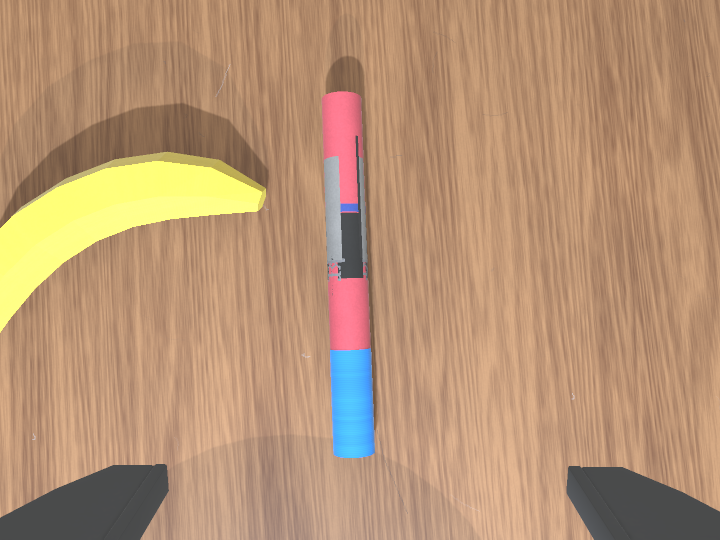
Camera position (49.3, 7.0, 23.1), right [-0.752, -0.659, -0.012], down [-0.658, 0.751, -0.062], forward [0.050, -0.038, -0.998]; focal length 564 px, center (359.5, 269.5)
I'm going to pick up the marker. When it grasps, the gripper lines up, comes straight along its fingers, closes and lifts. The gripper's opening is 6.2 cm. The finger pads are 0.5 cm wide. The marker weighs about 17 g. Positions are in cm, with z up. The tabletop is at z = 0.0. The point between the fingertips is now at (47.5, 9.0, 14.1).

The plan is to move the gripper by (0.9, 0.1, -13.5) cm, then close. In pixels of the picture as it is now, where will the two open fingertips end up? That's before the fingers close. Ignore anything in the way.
(270, 358) and (426, 358)

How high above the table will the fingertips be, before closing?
0.5 cm

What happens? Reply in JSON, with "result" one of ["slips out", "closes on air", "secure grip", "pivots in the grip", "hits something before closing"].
{"result": "secure grip"}
